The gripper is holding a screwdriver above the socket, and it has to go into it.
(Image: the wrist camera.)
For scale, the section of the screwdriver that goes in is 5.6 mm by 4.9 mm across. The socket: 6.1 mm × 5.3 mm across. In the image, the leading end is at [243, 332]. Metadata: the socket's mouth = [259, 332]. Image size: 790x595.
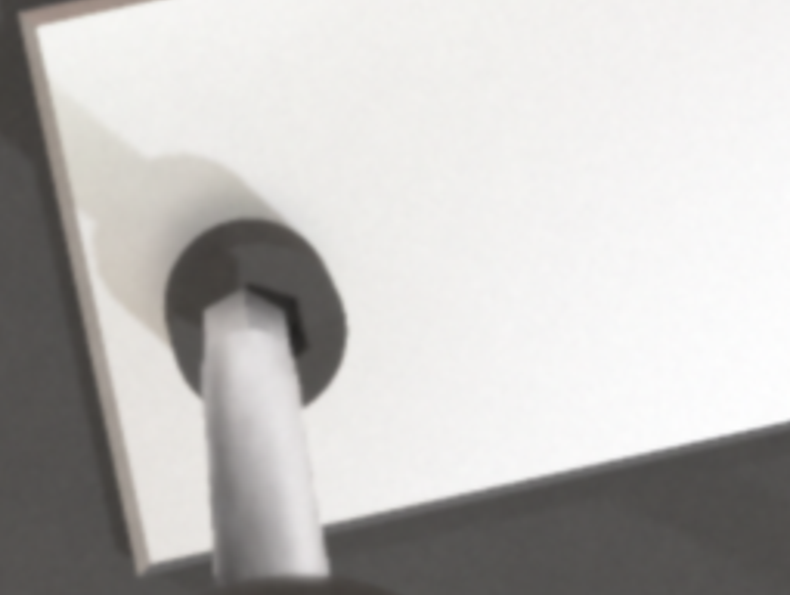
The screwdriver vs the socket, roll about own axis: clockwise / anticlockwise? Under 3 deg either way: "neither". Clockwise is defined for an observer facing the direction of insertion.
clockwise
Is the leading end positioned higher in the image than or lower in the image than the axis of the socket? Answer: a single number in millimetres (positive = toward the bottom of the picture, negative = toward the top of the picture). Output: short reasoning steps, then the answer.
Leading end at [243, 332], socket at [259, 332]
Gap along the axis ≈ 3.7 mm
Pushed straight in, it lands at [238, 318]
Its miss has a component of 14.6 px toward the top of the picture
Scale that way ≈ 16.1 px/mm
Offset = 14.6 / 16.1 = 0.9 mm
=> -0.9
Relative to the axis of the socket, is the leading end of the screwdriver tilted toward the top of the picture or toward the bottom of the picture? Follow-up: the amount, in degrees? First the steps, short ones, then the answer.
Leading end at [243, 332]
30 mm back along its center line: [260, 480]
If it were straight, that would be at [287, 463]
The difference has a component of 16.1 px toward the bottom of the picture
At about 18.75 px/mm, that's 16.1 / 18.75 = 0.9 mm
Its tail end leans asin(0.9 / 30) = 2° that way, so its leading end points toward the top of the picture
=> 2 deg up
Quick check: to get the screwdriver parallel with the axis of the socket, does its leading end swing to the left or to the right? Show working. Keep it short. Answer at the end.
Leading end at [243, 332]
30 mm back along its center line: [260, 480]
If it were straight, that would be at [287, 463]
The difference has a component of 27.4 px to the left
At about 18.66 px/mm, that's 27.4 / 18.66 = 1.5 mm
Its tail end leans asin(1.5 / 30) = 3° that way, so its leading end points to the right
=> left
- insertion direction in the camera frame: [-0.04, 0.01, 1.00]
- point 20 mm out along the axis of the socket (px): [288, 414]
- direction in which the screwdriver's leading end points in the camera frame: [0.00, -0.02, 1.00]
